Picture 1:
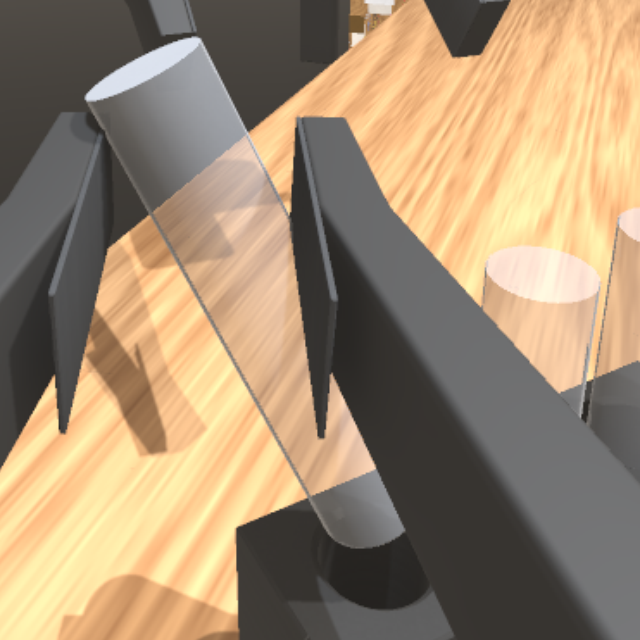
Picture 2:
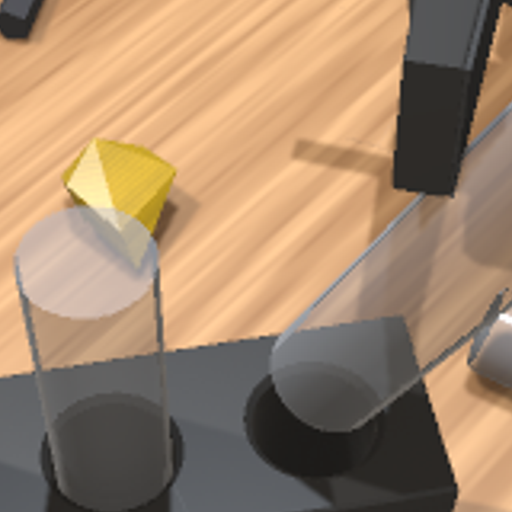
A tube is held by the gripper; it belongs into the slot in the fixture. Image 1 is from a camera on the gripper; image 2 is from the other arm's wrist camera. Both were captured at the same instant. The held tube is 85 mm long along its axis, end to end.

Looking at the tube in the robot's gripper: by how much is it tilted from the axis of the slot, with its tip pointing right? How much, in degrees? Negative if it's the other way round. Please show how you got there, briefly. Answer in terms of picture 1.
Tip at (374, 505)
50 mm back along its center line: (248, 267)
If it were straight, that would be at (386, 245)
The difference has a component of 136.2 px left
At about 6.63 px/mm, that's 136.2 / 6.63 = 20.5 mm
Its top leans asin(20.5 / 50) = 24° that way, so its tip points right
Answer: 24
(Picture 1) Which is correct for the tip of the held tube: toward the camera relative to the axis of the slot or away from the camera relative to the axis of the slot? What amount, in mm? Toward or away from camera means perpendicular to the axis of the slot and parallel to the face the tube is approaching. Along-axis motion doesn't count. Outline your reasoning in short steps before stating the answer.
Picture 1: tip at (374, 505), slot at (375, 552)
Picture 2: tip at (323, 378), slot at (314, 419)
Let g be the gap along the axis, d the offset away from picture 1's camera, and s the offset to the right in picture 1
s ≈ -0.5 mm
In picture 1 it looks 7.1 mm out along the axis: 0.67 g + 0.74 d = 7.1
In picture 2 it looks 6.4 mm out along the axis: 0.54 g - 0.79 d + 0.29 s = 6.4
Solving: g = 11.3 mm, d = -0.6 mm
Answer: toward, 0.6 mm
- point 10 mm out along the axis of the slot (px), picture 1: (377, 508)
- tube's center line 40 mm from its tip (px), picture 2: (462, 253)
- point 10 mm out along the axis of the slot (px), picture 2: (318, 384)
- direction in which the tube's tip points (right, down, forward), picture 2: [-0.38, 0.35, 0.85]
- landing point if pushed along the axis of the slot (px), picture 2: (319, 418)
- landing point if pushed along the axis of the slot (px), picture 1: (372, 554)
